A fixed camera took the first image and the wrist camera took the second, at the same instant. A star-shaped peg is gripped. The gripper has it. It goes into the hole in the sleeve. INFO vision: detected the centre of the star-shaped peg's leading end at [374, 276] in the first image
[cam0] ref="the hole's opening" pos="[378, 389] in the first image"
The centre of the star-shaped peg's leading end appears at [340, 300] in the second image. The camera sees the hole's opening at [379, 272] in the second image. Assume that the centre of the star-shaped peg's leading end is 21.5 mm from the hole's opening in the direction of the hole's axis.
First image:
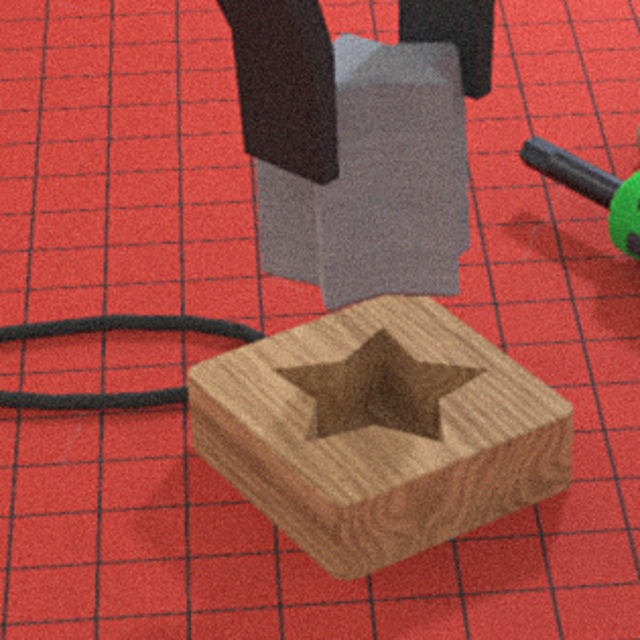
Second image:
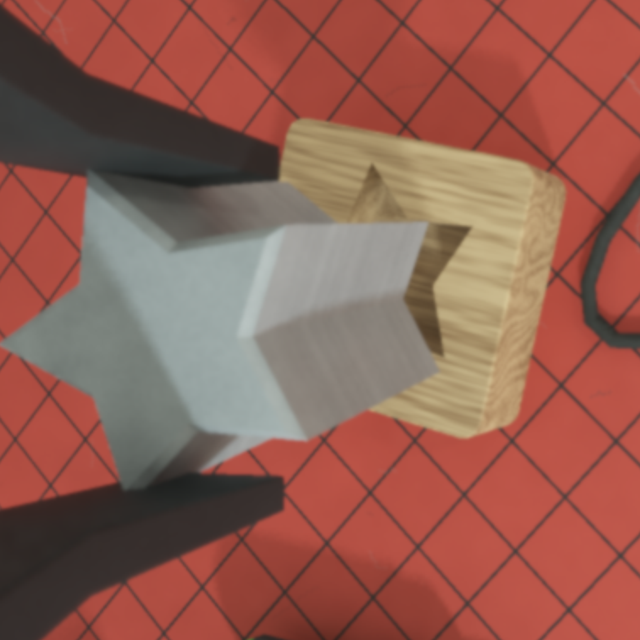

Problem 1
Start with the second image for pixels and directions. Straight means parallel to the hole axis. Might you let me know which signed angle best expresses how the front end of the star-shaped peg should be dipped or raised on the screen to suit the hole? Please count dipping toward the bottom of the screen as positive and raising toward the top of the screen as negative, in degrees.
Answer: +7°
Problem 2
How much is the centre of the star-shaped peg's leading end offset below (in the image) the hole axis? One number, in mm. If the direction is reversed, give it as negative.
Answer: 5.9
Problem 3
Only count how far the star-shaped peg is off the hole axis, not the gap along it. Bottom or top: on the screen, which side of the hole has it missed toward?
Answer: bottom
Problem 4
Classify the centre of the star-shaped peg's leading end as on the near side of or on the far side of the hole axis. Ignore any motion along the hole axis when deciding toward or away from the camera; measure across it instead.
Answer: near side
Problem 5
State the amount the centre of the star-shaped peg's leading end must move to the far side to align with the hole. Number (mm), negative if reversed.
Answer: 6.7
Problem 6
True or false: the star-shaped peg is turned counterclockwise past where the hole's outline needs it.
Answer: True
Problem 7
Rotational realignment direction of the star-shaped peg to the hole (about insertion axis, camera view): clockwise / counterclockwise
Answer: clockwise
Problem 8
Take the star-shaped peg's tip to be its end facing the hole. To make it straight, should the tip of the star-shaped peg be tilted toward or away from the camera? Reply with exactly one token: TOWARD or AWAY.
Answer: TOWARD
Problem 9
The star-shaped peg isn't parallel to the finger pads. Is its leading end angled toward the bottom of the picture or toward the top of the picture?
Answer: up
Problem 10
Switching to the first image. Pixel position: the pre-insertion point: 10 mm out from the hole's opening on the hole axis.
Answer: [377, 347]
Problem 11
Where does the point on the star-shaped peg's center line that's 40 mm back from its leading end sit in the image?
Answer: [365, 87]
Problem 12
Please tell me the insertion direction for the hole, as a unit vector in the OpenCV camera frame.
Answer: [0.00, 0.87, 0.49]
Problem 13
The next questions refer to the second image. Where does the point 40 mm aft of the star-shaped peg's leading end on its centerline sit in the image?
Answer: [185, 333]
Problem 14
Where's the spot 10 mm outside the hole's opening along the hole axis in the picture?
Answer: [349, 270]
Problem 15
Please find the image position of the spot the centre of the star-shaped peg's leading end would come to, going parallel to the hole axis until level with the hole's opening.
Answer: [406, 302]
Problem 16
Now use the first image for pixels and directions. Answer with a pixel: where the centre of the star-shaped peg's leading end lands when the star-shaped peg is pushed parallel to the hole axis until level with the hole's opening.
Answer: [376, 365]
